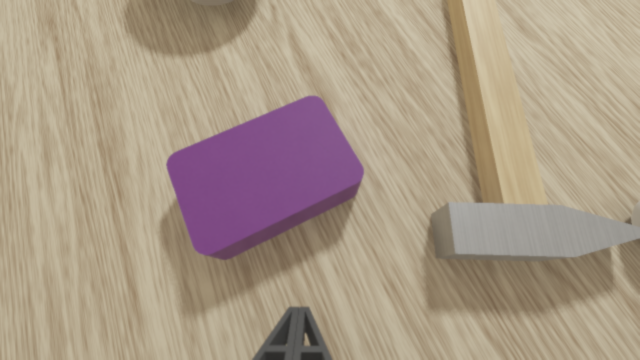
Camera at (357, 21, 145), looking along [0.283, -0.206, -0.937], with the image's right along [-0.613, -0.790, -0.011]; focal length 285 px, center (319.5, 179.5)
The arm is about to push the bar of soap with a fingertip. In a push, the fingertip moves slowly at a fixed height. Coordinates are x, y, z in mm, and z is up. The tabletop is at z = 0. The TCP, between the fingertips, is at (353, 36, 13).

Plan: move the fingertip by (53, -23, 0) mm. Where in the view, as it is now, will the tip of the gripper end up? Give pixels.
(273, 190)

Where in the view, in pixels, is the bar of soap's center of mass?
(268, 176)

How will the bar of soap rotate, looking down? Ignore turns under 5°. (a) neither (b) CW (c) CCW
a

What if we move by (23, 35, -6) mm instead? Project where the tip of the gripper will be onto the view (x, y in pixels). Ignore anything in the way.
(204, 323)

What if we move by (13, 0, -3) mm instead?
(283, 291)

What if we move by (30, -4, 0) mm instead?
(266, 252)
